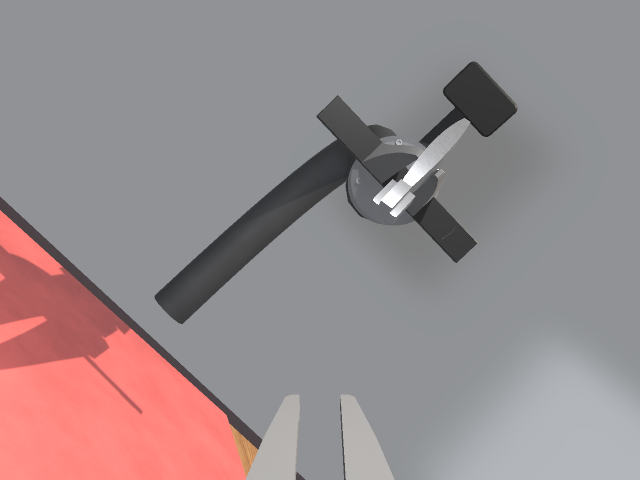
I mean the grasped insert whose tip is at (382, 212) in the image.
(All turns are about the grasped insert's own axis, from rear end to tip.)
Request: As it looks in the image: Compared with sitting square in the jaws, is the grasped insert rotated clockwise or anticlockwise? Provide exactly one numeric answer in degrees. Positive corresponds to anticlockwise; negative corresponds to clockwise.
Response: 15

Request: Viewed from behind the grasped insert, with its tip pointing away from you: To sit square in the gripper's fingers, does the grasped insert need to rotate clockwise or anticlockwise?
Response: anticlockwise
